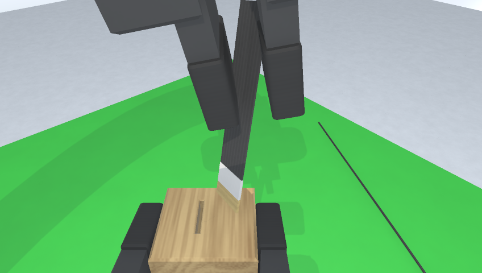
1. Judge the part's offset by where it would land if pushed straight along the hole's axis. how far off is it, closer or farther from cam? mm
farther, 1.6 mm
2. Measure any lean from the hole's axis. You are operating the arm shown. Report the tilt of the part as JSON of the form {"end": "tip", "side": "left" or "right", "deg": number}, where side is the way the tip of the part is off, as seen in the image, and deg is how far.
{"end": "tip", "side": "left", "deg": 9}
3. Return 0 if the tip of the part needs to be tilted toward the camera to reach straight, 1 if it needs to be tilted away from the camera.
1
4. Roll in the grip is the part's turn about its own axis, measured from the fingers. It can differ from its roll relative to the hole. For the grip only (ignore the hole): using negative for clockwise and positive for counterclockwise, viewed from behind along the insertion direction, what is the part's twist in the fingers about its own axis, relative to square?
33°
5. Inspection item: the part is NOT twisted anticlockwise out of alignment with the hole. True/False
False
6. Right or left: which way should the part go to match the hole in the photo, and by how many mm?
Left, 7.9 mm
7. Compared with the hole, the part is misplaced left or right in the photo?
Right
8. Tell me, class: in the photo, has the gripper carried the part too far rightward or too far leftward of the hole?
It has carried it too far rightward.
